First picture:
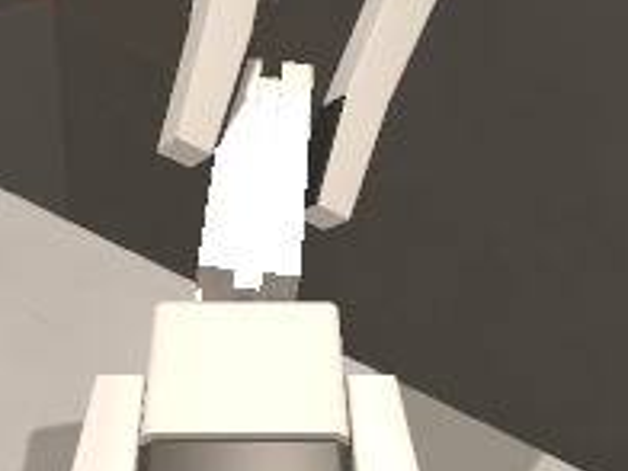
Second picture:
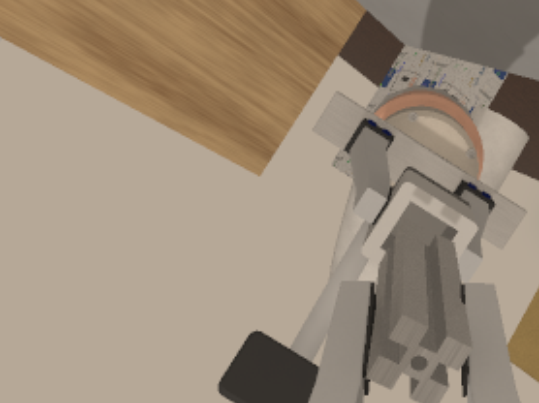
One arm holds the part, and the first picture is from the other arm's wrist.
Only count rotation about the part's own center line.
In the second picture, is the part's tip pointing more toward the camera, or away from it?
Away
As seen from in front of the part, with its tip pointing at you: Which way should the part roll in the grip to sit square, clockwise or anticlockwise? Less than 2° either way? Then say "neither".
Clockwise
